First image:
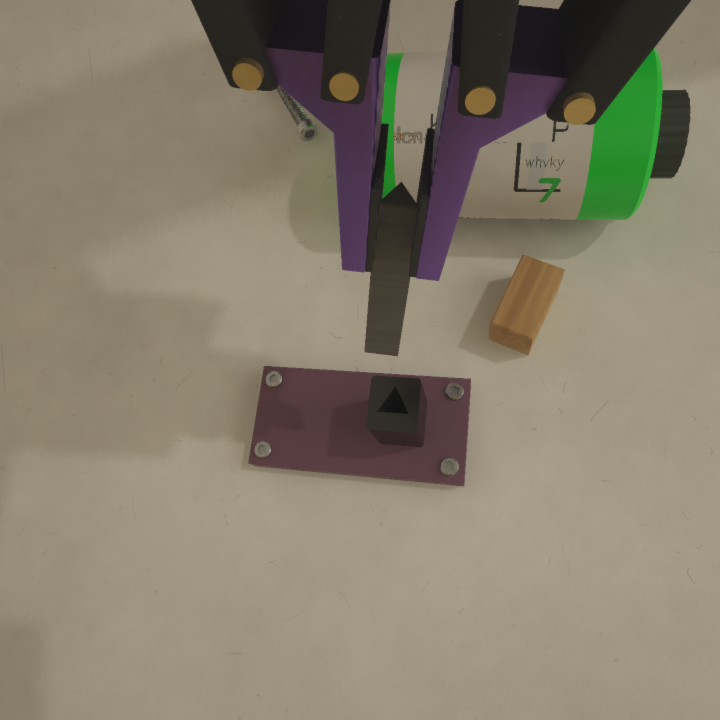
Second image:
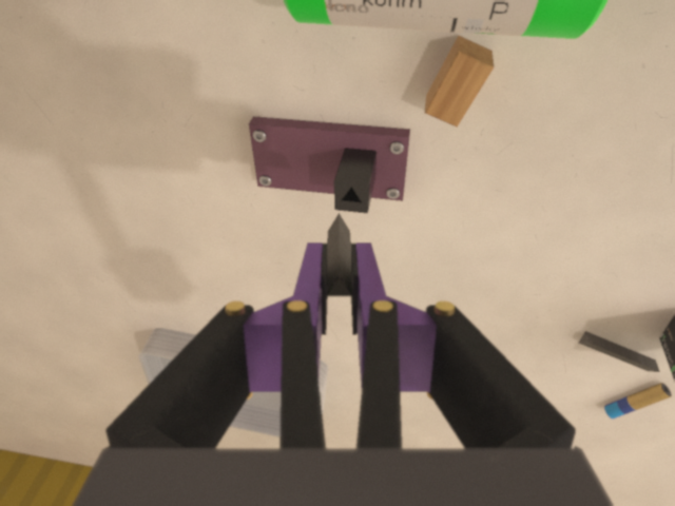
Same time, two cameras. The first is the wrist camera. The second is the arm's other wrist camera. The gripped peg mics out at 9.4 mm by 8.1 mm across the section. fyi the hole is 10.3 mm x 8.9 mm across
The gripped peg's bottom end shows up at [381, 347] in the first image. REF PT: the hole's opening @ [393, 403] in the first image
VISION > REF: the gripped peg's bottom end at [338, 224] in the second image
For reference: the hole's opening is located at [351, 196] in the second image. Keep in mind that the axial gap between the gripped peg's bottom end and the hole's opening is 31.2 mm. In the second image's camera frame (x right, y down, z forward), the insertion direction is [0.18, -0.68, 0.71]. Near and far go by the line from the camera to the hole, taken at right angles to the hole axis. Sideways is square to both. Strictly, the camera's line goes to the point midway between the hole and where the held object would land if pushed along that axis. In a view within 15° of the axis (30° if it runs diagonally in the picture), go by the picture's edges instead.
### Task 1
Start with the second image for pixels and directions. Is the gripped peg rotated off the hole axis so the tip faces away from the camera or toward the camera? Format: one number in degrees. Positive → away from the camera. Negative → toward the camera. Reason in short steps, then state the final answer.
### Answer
If it were straight, the gripped peg would be seen about 41° from end-on
It's seen about 22° from end-on
Its back end leans 41 - 22 = 19° toward the camera, so its tip points away from the camera
=> +19
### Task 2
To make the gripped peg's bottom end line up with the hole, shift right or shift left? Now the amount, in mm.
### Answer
right, 2.1 mm
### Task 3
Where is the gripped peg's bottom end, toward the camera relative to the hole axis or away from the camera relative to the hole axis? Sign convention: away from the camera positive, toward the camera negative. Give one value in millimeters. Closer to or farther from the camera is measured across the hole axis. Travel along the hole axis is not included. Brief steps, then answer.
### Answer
The second image: tip at [338, 224], hole at [351, 196]
The first image: tip at [381, 347], hole at [393, 403]
Let g be the gap along the axis, d the offset away from the second image's camera, and s the offset to the right in the second image
s ≈ -2.1 mm
In the second image it looks 12.2 mm out along the axis: 0.61 g + 0.79 d + 0.01 s = 12.2
In the first image it looks 15.4 mm out along the axis: 0.26 g - 0.68 d - 0.68 s = 15.4
Solving: g = 31.2 mm, d = -8.6 mm
=> -8.6
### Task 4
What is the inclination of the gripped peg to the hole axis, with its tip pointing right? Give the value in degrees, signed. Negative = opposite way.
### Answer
-6
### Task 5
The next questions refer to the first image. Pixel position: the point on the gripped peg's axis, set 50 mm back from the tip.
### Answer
[397, 212]
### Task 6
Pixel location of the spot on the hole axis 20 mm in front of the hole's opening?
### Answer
[385, 388]
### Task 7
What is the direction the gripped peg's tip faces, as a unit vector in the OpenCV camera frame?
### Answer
[-0.04, 0.56, 0.83]
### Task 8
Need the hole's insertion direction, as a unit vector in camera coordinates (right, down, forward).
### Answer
[0.17, 0.29, 0.94]
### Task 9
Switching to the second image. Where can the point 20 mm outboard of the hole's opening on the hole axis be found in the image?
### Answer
[344, 223]
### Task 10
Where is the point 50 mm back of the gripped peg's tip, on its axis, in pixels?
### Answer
[339, 283]
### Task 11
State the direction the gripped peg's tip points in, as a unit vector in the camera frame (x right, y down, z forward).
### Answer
[0.00, -0.43, 0.90]
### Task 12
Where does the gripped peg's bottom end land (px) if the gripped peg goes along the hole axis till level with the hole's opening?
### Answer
[350, 180]
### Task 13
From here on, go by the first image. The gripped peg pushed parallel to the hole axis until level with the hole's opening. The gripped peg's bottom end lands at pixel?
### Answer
[395, 377]
